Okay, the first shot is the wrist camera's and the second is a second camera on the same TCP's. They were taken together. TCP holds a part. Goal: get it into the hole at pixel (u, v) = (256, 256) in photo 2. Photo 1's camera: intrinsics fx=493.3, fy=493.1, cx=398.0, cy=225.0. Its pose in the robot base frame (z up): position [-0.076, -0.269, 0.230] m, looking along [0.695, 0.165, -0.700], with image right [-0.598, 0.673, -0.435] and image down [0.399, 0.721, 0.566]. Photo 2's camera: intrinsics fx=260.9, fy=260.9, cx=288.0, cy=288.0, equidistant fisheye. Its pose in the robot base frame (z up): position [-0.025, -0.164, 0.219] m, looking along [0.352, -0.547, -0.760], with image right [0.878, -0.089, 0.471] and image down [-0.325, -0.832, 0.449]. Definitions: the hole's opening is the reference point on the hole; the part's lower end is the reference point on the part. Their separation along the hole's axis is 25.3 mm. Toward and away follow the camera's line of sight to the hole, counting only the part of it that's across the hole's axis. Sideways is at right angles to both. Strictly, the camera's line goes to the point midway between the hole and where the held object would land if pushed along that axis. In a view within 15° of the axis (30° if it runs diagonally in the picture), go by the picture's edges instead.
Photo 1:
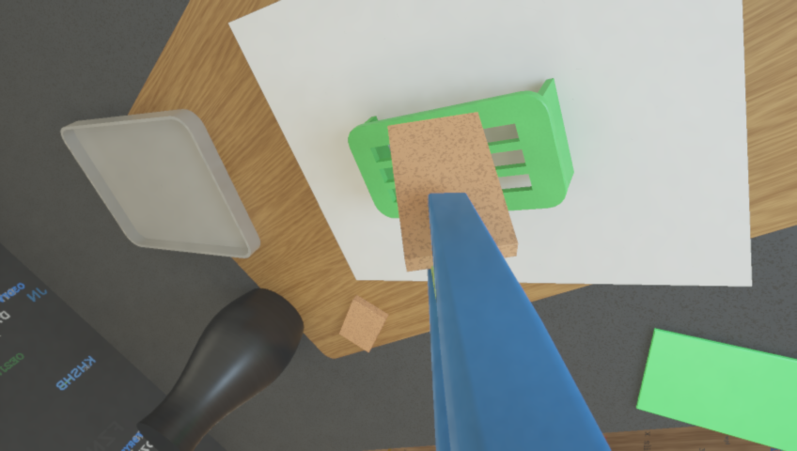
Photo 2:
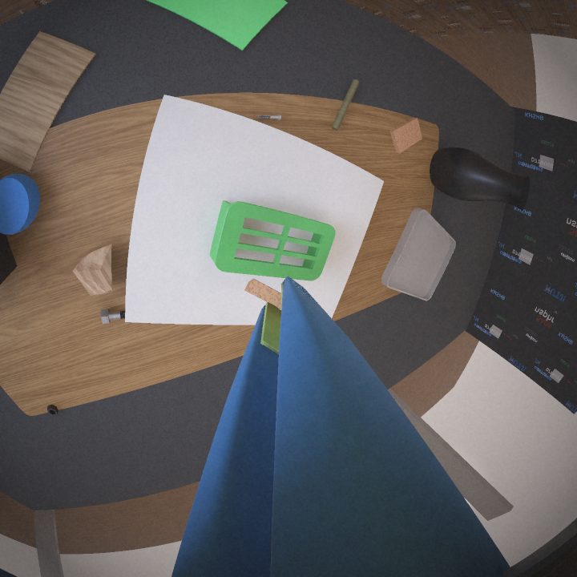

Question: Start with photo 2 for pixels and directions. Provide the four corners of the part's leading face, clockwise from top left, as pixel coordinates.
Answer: [248, 281], [290, 303], [286, 311], [244, 290]
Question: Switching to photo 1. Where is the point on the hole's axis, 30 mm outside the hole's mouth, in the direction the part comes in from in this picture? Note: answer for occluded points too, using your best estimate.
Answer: [450, 177]
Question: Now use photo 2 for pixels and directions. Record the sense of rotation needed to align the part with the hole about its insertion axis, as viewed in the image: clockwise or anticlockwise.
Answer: anticlockwise
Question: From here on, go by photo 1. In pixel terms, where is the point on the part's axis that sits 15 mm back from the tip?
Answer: [439, 156]
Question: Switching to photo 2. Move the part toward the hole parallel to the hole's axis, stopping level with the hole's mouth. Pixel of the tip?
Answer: [253, 280]
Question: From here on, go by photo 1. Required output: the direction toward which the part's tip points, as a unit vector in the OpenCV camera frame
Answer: [-0.10, -0.78, 0.62]
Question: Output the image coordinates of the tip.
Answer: [433, 125]
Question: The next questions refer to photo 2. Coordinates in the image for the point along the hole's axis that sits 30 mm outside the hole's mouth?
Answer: [275, 274]
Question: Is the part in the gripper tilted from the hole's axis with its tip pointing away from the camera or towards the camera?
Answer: Away
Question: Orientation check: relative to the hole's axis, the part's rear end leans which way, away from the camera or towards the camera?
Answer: Towards
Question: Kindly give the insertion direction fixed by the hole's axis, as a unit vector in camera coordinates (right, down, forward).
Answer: [-0.47, -0.45, 0.76]
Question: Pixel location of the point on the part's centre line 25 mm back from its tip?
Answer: [272, 298]
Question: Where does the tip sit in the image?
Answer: [267, 297]
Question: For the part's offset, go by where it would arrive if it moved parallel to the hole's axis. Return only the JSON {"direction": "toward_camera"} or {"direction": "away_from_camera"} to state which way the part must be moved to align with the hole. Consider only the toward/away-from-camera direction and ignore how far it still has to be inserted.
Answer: {"direction": "toward_camera"}
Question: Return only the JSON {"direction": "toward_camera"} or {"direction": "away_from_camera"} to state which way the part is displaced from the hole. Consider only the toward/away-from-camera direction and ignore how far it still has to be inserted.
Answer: {"direction": "away_from_camera"}
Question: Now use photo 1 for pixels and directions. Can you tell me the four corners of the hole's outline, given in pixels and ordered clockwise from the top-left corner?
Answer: [439, 136], [515, 123], [519, 141], [445, 152]
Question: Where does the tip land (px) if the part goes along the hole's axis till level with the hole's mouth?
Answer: [459, 96]
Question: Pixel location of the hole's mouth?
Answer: [478, 138]
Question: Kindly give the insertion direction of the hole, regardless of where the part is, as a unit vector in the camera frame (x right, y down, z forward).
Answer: [0.43, -0.57, 0.70]
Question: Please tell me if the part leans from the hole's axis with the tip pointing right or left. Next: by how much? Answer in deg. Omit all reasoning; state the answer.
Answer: Left, 33.1°
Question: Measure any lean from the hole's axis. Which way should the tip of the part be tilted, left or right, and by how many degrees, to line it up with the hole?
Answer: Right, 33.1 degrees
